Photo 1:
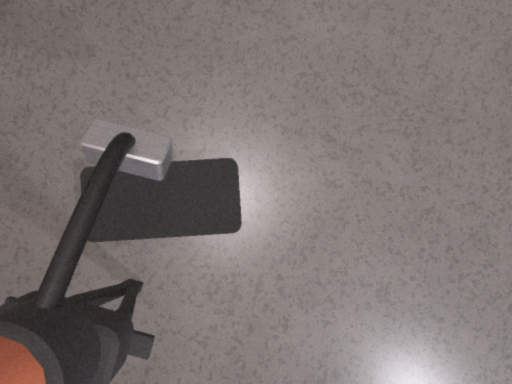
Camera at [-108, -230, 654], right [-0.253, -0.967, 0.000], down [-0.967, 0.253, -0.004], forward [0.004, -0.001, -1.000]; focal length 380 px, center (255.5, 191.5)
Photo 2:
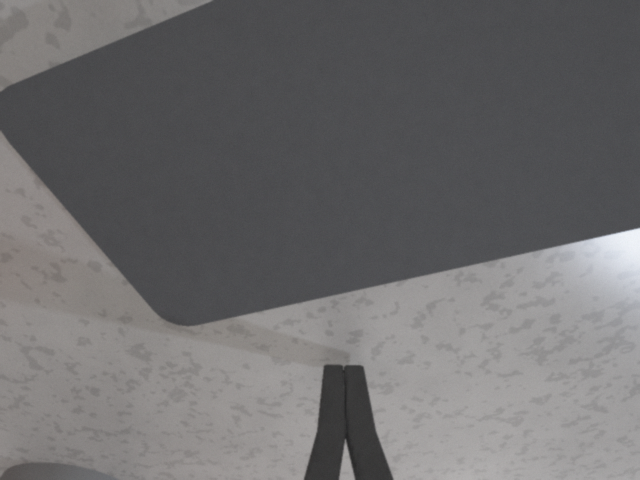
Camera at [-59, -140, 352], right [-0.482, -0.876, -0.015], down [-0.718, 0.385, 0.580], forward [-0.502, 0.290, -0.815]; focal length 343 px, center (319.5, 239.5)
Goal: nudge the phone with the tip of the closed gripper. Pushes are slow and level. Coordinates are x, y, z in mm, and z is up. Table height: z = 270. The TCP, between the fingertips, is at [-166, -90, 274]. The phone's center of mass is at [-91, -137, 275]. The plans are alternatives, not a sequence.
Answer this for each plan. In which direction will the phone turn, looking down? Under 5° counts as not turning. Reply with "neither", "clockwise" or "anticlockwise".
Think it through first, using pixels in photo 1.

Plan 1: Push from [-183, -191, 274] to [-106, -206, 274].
Center of mass: [161, 199]
Path: [237, 275] to [232, 197]
Looking along the push, its line passes 70 mm right of the center of mass.
Pushing on the right turns it counterclockwise.
Answer: anticlockwise

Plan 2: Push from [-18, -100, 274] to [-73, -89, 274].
Center of mass: [161, 199]
Path: [107, 139] to [111, 195]
Looking along the push, its line passes 51 mm right of the center of mass.
Pushing on the right turns it counterclockwise.
Answer: anticlockwise

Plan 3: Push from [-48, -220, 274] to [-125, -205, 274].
Center of mass: [161, 199]
Path: [231, 137] to [236, 215]
Looking along the push, its line passes 73 mm left of the center of mass.
Pushing on the left turns it clockwise.
Answer: clockwise

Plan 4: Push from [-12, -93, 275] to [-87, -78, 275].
Center of mass: [161, 199]
Path: [98, 135] to [103, 211]
Looking along the push, its line passes 59 mm right of the center of mass.
Pushing on the right turns it counterclockwise.
Answer: anticlockwise

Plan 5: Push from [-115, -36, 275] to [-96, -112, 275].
Center of mass: [161, 199]
Path: [69, 249] to [138, 211]
Looking along the push, its line passes 1 mm left of the center of mass.
That leaves almost no lever to turn it.
Answer: neither

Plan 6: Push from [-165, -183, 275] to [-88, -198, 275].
Center of mass: [161, 199]
Path: [225, 260] to [220, 182]
Looking along the push, its line passes 59 mm right of the center of mass.
Pushing on the right turns it counterclockwise.
Answer: anticlockwise
